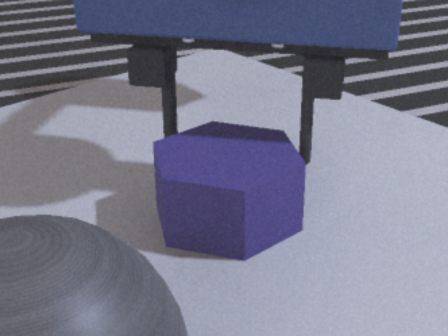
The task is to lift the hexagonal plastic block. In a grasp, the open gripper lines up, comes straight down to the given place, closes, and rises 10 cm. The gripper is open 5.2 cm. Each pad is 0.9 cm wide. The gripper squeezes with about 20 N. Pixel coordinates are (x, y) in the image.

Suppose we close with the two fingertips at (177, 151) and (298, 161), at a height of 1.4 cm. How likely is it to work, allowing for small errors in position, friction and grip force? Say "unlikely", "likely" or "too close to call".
unlikely
